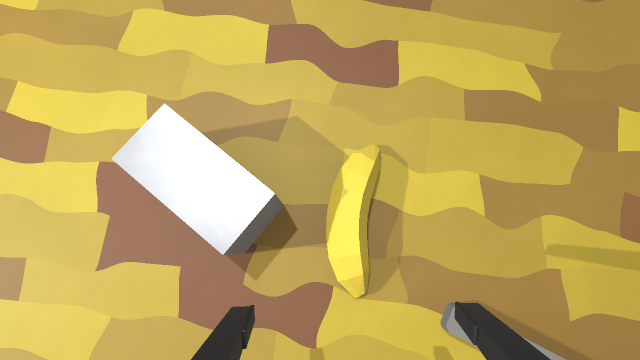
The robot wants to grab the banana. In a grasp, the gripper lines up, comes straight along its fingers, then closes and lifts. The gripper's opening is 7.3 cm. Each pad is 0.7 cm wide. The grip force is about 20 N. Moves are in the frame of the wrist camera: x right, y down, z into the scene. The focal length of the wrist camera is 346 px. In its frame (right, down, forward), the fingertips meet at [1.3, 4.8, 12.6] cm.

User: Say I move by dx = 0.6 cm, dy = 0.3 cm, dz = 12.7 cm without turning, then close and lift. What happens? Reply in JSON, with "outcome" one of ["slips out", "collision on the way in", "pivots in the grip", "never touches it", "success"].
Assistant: {"outcome": "success"}

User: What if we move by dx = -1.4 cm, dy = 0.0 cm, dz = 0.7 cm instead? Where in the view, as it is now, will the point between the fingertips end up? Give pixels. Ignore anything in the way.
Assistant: [317, 304]

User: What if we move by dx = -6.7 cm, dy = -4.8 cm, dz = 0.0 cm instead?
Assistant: [172, 179]

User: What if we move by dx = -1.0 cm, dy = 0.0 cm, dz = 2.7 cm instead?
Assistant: [327, 288]

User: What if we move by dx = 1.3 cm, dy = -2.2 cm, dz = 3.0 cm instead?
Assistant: [377, 238]

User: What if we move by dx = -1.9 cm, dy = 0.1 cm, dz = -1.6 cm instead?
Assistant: [299, 334]

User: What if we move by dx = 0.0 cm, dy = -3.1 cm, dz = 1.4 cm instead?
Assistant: [351, 221]

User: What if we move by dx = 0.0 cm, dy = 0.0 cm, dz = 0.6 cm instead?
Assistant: [353, 305]
